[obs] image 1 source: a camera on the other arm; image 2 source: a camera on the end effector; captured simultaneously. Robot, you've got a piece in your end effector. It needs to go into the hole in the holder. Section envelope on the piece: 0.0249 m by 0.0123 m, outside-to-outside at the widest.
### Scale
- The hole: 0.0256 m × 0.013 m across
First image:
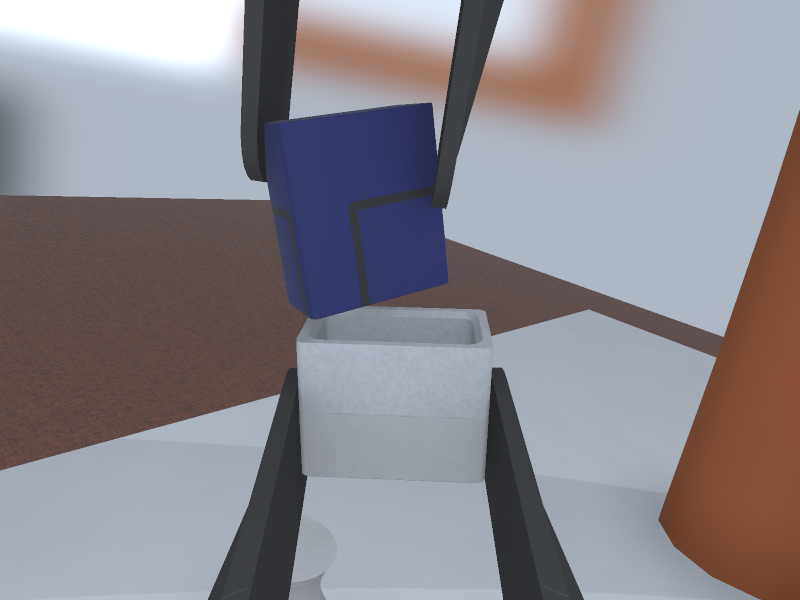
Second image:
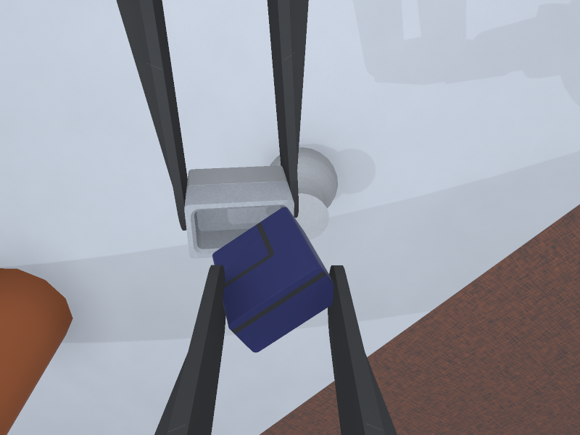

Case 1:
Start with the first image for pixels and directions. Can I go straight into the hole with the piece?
Not yet. Tilt the piece's rear end 7° right, pivoting on its leading end. Roll it 31° clockwise, as seen from its rear end. Move the piece 4.6 mm right and 2.6 mm toward the camera. Then slide it straight in.

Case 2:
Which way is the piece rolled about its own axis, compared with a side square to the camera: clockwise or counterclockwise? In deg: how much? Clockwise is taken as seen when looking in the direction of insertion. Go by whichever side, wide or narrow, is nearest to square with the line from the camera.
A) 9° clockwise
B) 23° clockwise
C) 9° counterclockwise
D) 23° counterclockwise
D

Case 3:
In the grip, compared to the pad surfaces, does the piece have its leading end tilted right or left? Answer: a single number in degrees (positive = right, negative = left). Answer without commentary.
14

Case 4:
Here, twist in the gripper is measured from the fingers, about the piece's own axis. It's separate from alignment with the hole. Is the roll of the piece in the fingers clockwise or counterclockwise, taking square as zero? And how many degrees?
Counterclockwise, 31°
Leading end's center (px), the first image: (369, 292)
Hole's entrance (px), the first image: (396, 324)
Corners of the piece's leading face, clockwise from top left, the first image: (286, 302), (416, 268), (452, 282), (312, 321)
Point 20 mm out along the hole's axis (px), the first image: (398, 204)
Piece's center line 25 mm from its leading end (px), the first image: (348, 139)
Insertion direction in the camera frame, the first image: [-0.01, 0.95, 0.32]
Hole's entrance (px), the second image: (241, 229)
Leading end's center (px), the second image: (259, 244)
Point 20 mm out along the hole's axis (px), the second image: (245, 271)
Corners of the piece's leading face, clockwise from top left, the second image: (210, 254), (285, 204), (306, 234), (234, 281)
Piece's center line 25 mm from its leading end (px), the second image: (282, 300)
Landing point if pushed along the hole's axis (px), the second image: (257, 235)
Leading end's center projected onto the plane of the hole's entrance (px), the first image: (369, 319)

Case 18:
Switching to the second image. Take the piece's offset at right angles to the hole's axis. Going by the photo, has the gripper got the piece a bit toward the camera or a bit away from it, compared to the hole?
A bit away from the camera, 2.6 mm.
